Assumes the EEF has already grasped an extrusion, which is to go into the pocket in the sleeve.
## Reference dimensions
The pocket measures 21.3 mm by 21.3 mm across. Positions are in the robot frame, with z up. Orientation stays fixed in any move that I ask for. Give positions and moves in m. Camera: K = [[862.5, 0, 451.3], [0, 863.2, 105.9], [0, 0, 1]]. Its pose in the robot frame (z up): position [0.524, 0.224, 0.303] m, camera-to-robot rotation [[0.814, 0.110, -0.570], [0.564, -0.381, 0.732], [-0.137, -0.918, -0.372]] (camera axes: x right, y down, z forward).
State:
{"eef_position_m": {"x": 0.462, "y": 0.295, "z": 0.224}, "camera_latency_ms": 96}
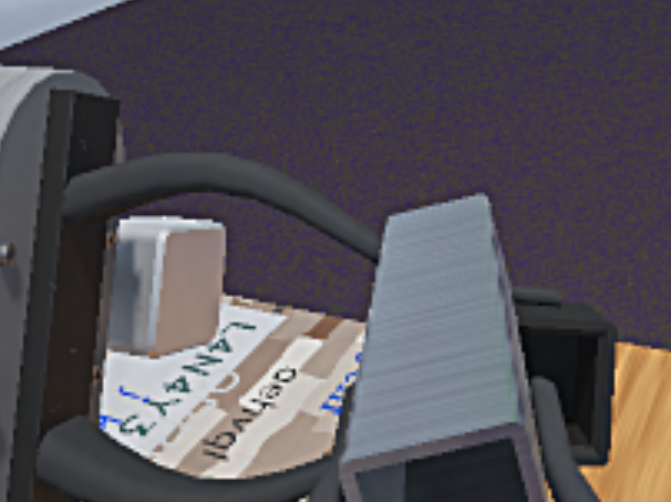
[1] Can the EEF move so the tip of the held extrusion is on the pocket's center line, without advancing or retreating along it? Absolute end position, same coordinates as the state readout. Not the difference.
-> {"x": 0.481, "y": 0.295, "z": 0.197}
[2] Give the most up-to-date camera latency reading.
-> 96 ms
